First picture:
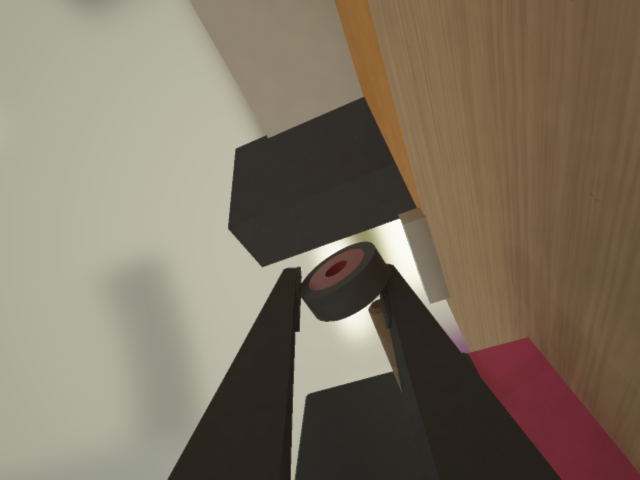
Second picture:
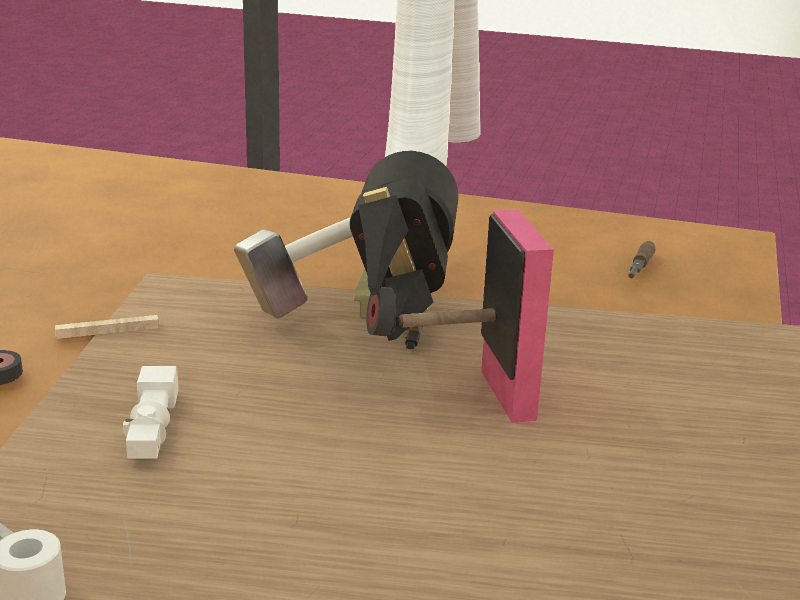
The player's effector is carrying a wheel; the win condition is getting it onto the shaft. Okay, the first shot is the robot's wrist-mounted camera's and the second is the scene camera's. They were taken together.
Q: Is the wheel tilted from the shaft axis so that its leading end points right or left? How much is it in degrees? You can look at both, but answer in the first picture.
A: 11° right
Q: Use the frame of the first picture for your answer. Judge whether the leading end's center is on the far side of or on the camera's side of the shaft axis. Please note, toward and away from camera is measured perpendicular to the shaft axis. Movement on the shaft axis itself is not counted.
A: Far side
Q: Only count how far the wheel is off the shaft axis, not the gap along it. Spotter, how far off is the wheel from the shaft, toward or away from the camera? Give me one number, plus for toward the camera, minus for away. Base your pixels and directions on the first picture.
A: -1.9 mm
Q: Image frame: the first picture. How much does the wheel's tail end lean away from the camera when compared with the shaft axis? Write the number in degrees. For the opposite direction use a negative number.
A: 2
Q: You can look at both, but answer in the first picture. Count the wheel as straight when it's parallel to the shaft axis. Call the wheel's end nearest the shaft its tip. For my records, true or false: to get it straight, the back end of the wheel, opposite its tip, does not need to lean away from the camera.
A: True
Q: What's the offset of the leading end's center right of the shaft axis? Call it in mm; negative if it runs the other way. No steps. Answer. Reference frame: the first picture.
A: -6.8
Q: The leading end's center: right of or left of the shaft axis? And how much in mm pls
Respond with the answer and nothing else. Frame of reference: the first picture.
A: 6.8 mm left
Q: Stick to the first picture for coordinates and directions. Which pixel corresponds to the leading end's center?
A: (351, 291)
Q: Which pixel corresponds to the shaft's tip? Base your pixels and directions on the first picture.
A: (378, 303)
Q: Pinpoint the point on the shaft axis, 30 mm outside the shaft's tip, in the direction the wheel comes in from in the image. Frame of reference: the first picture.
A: (347, 226)
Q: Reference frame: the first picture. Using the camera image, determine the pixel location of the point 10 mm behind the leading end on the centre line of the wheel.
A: (336, 269)
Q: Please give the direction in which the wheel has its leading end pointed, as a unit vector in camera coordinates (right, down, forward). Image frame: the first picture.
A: [0.55, 0.80, 0.26]
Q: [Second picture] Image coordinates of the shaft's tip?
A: (399, 321)
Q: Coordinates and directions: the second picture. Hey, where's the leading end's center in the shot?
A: (389, 312)
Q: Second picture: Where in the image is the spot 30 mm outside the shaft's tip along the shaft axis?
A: (351, 324)
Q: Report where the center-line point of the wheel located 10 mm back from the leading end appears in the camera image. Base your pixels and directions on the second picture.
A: (373, 310)
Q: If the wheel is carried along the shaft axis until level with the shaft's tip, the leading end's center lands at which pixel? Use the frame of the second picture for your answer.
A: (400, 311)
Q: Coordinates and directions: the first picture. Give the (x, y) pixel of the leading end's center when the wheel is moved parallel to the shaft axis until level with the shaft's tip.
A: (358, 308)
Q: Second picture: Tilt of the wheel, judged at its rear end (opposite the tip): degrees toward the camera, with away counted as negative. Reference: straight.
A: 5°
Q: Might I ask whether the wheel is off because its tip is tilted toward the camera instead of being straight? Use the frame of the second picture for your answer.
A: No
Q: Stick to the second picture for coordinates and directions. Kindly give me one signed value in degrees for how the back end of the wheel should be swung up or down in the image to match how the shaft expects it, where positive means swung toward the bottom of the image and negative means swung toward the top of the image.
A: +10°
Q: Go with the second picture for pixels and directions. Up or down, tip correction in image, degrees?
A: Up 10°
